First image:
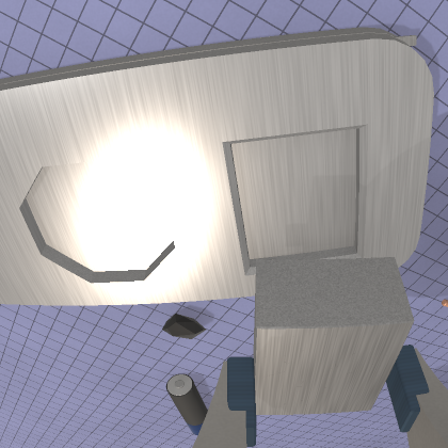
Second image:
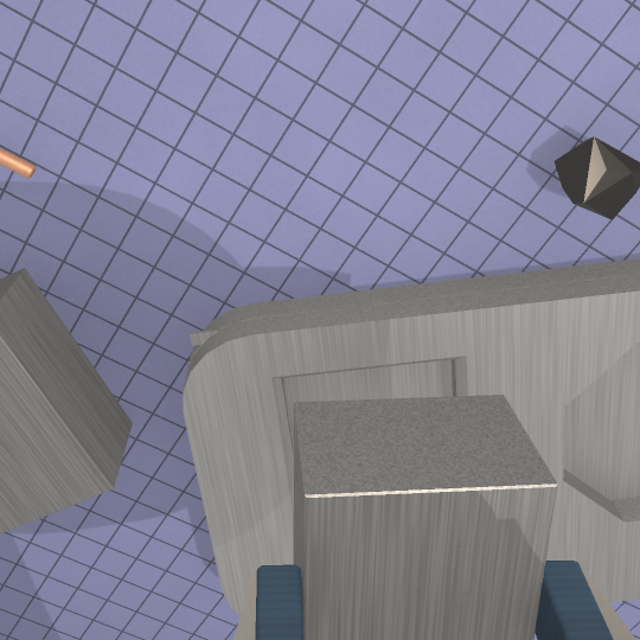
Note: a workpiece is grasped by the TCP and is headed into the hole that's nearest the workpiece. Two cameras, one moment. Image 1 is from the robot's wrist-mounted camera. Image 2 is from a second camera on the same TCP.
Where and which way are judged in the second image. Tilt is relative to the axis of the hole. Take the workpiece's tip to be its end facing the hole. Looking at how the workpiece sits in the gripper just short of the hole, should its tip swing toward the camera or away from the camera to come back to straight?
Its tip should swing 2° toward the camera.
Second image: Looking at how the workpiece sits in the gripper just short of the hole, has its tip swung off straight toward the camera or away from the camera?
Its tip has swung 2° away from the camera.
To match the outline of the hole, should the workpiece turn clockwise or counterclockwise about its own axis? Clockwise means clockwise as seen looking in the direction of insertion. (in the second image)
Counterclockwise
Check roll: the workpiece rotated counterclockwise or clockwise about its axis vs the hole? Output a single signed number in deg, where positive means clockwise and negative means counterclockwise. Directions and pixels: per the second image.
7
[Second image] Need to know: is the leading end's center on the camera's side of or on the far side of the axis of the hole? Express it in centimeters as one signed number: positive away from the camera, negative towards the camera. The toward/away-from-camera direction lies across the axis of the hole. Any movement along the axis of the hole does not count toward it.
-1.72
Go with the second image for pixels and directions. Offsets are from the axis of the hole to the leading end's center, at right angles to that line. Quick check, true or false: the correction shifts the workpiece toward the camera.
False
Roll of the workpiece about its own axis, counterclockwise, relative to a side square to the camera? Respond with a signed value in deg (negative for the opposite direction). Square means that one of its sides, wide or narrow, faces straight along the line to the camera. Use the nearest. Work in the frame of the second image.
-15
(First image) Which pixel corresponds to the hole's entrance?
(301, 208)
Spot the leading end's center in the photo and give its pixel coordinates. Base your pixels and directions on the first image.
(316, 314)
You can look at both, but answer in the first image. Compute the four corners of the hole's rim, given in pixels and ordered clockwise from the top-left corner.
(230, 147), (361, 131), (358, 257), (250, 271)
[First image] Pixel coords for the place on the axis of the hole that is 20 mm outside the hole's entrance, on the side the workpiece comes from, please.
(310, 250)
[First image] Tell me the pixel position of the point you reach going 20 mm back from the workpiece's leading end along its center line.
(323, 372)
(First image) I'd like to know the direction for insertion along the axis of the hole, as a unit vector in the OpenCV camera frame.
[-0.03, -0.45, 0.89]
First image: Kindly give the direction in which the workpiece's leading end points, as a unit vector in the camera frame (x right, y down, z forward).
[0.02, -0.49, 0.87]
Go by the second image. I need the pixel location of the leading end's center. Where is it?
(392, 509)
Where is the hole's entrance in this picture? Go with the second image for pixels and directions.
(377, 464)
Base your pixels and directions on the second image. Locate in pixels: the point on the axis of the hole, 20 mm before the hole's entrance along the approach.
(391, 537)
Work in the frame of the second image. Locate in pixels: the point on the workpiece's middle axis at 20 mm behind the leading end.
(419, 609)
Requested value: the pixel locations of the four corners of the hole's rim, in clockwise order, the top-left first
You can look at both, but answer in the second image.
(281, 384), (457, 364), (464, 537), (307, 553)
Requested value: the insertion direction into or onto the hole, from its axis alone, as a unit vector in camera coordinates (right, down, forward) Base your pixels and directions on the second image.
[-0.01, -0.35, 0.94]
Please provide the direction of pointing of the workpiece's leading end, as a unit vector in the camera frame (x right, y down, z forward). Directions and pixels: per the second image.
[-0.06, -0.31, 0.95]
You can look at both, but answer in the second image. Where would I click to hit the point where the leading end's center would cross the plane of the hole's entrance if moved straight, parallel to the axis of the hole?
(371, 403)
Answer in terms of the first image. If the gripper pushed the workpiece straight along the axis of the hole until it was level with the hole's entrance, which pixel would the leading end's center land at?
(304, 248)
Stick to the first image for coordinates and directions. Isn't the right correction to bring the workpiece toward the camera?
Yes
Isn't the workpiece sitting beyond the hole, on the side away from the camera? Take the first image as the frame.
Yes
